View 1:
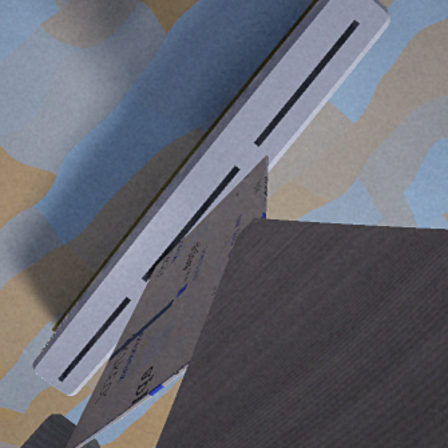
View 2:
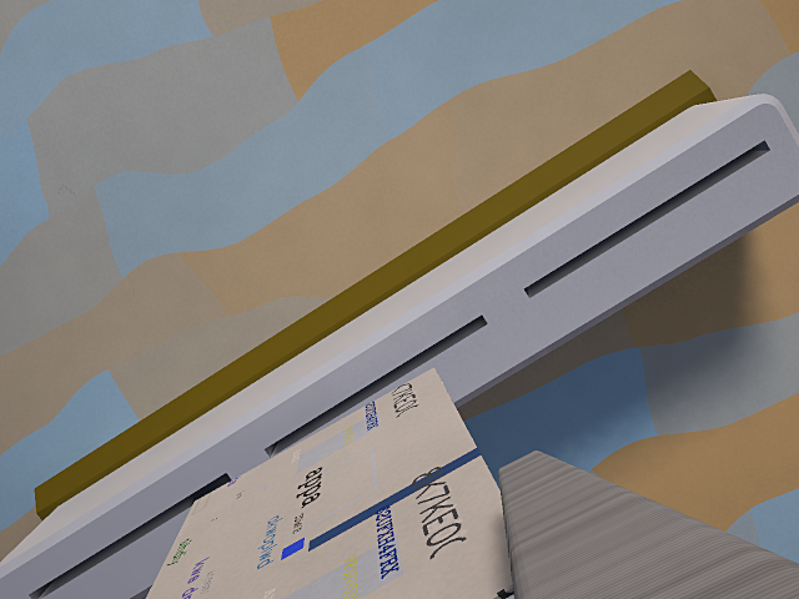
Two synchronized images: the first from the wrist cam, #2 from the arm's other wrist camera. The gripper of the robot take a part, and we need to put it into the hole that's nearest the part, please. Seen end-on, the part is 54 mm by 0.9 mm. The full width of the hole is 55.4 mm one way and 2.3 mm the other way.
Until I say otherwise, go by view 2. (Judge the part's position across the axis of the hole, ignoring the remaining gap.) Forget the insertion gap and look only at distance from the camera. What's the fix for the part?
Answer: Move it toward the camera.
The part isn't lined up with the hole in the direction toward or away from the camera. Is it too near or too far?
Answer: Too far
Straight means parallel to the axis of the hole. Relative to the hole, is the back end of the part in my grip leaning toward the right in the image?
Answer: Yes
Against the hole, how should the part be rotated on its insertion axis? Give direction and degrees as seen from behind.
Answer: Anticlockwise 3.9°
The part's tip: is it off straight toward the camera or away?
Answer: Away, by 5.0°.
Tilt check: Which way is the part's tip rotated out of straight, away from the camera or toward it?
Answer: The tip is rotated 5.0° away from the camera.
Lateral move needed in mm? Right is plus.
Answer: 8.5 mm
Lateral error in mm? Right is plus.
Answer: -8.5 mm
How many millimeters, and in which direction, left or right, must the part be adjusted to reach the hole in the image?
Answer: 8.5 mm, right
